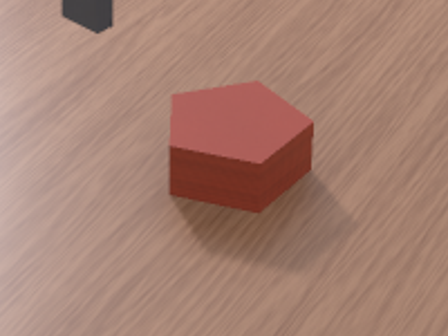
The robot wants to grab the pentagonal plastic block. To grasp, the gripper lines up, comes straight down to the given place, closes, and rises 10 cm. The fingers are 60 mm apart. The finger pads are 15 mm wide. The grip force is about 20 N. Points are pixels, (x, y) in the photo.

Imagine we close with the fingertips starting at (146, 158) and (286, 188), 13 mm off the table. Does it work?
Yes.
